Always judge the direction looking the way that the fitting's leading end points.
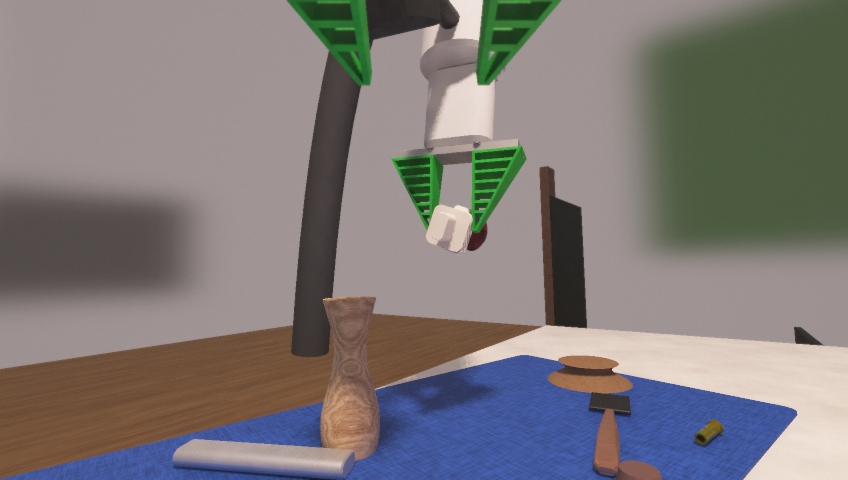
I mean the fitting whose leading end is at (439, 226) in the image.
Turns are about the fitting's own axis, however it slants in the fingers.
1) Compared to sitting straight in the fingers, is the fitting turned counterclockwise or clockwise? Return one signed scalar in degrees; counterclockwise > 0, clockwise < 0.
18.8
